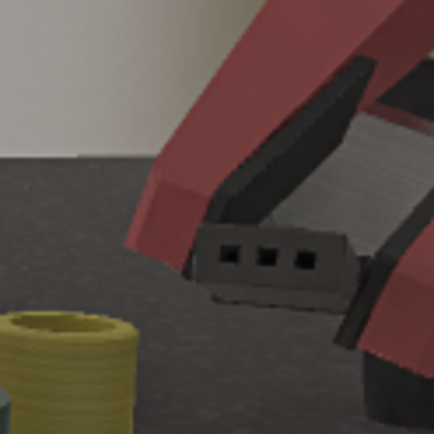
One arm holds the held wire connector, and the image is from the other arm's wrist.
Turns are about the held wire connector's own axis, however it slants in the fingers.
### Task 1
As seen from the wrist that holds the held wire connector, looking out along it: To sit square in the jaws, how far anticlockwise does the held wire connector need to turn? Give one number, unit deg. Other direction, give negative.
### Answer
20
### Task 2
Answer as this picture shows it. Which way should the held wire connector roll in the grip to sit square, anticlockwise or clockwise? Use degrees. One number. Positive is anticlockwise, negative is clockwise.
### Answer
-20
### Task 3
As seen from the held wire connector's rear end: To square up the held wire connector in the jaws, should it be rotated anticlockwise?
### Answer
Yes
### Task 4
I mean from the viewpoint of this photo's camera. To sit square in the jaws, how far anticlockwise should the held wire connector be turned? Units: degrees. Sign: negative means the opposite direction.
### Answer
-20
